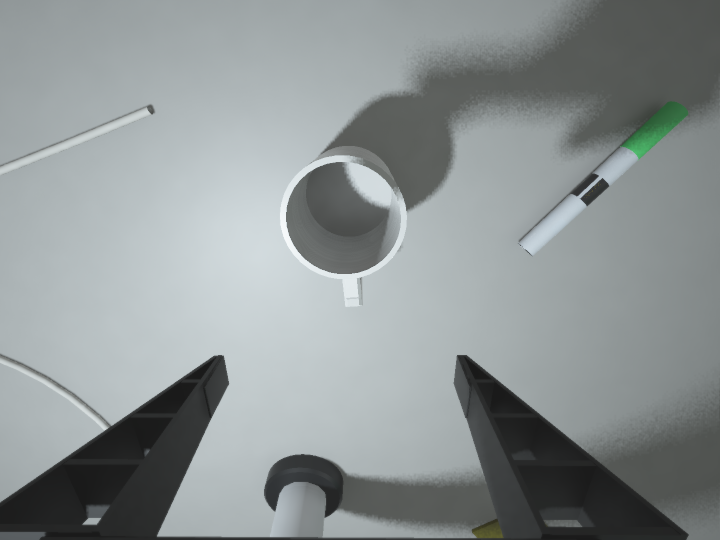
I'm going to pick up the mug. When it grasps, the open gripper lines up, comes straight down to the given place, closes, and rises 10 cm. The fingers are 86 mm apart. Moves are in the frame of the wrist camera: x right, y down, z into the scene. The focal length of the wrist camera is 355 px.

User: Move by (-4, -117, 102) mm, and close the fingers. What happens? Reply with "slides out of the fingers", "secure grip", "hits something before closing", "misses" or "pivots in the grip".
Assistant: slides out of the fingers

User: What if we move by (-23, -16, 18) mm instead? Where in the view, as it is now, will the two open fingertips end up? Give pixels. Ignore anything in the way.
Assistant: (190, 320) and (390, 320)

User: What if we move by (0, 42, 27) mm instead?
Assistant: (248, 446) and (439, 446)

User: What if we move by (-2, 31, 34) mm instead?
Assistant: (249, 415) and (431, 415)

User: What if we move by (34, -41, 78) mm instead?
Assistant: (333, 263) and (477, 262)

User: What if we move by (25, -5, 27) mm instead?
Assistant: (303, 341) and (493, 340)

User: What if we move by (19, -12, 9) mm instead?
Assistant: (281, 333) and (496, 332)

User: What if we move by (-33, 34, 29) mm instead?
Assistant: (179, 426) and (366, 426)
